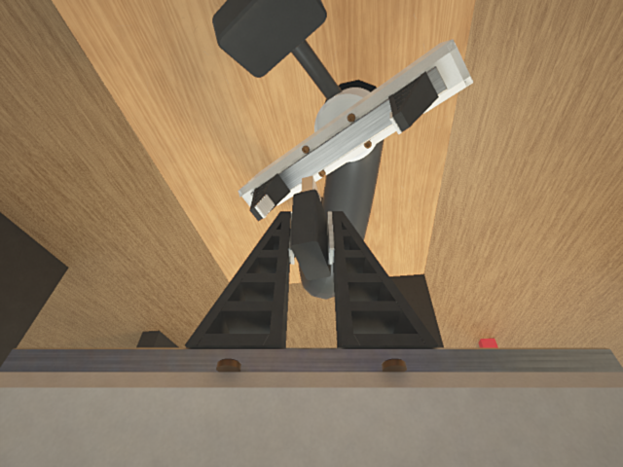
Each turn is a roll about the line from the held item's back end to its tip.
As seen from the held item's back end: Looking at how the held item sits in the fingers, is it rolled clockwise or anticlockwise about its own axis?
anticlockwise
